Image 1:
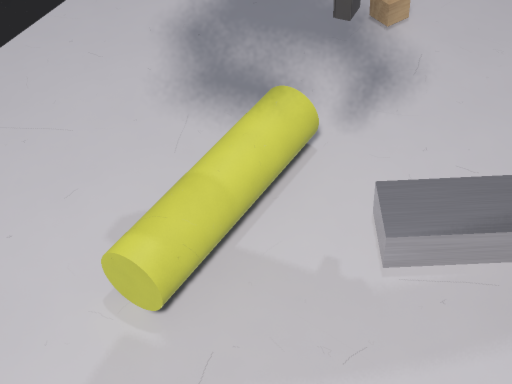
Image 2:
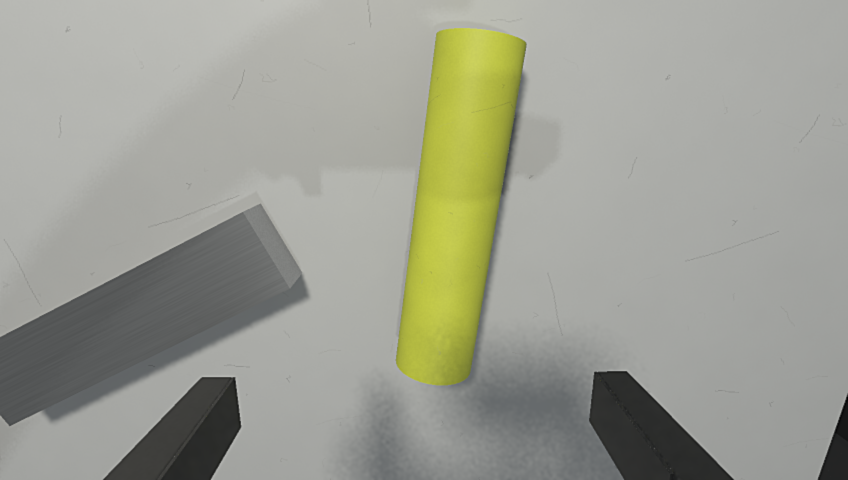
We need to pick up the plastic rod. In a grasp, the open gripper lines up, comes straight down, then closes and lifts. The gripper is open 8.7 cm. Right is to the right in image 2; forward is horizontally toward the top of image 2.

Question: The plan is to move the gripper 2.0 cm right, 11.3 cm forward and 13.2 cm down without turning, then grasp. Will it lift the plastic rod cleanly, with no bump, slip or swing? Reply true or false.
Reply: false
